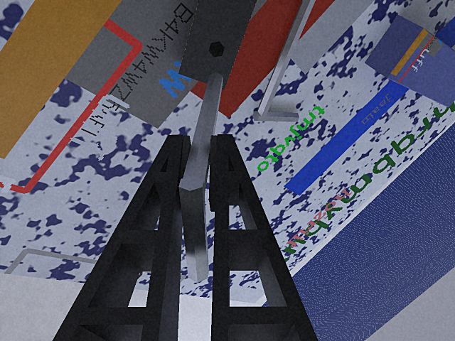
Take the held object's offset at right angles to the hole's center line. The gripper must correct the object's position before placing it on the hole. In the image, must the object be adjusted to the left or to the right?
To the left
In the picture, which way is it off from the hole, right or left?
right
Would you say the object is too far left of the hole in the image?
No
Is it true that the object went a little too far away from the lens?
Yes
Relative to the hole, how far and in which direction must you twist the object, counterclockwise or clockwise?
Twist it 20° clockwise.
